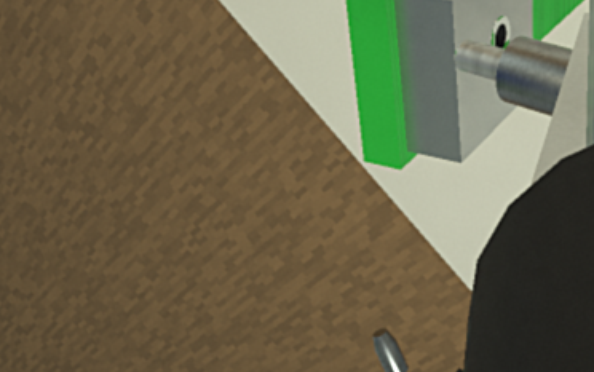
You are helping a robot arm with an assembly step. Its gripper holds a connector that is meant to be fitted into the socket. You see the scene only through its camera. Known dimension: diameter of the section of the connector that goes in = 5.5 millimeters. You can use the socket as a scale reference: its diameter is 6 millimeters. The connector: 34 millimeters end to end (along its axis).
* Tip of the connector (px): (461, 53)
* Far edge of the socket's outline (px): (506, 38)
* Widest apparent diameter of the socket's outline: 29 px
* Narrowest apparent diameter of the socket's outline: 12 px
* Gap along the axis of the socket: 9 mm
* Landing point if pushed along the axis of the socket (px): (416, 46)
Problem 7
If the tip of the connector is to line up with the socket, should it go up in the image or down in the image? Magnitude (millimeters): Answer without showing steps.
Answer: Up, 4 mm
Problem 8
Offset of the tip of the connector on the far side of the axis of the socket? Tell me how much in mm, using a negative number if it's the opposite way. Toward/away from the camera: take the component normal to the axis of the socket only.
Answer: -35
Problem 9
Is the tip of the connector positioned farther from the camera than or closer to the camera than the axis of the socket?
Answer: Closer
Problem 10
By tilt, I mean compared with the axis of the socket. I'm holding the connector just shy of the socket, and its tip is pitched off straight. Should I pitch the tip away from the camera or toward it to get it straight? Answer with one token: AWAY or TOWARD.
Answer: TOWARD
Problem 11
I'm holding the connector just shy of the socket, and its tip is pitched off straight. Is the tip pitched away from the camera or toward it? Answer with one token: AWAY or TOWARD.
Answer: AWAY
